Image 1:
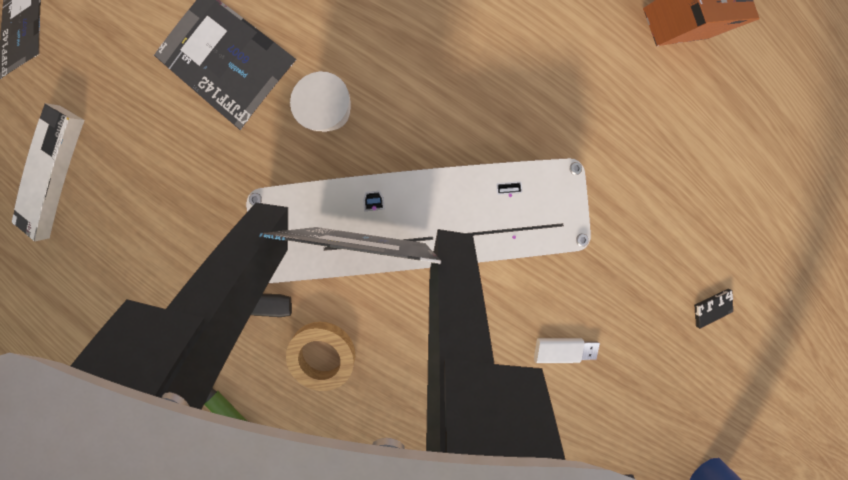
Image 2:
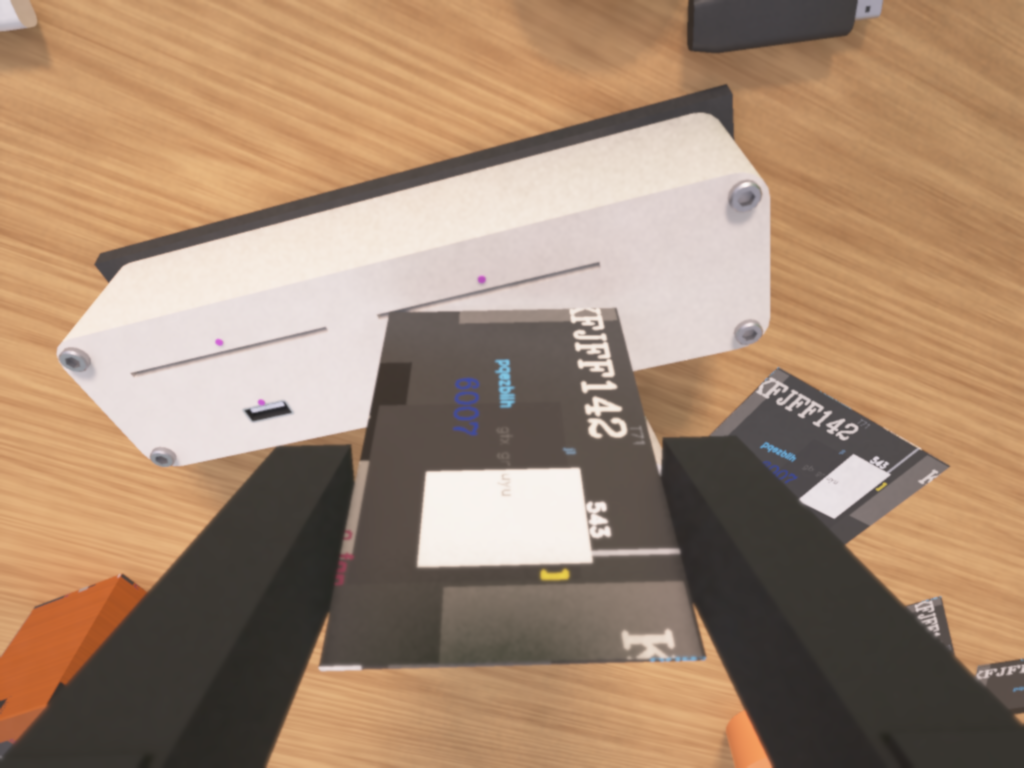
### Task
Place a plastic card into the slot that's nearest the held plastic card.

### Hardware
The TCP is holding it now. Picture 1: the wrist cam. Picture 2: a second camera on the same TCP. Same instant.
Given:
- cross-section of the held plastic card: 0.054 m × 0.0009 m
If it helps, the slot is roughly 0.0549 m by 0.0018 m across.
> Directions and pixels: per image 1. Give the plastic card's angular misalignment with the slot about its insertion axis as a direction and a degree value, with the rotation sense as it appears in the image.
clockwise 14 deg
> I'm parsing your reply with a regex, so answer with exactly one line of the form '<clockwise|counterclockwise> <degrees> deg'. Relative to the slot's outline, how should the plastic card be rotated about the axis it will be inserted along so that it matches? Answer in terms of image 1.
counterclockwise 14 deg
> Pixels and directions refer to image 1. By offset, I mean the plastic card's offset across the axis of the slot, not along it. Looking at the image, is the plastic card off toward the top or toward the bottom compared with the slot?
It's off toward the top of the image.
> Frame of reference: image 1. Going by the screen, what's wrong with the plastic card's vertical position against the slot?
It's high
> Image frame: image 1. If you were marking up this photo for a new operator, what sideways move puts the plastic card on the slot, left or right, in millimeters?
Right, 3.4 mm
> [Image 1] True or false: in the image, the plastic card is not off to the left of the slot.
False
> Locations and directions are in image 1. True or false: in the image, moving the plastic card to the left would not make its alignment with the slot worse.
False
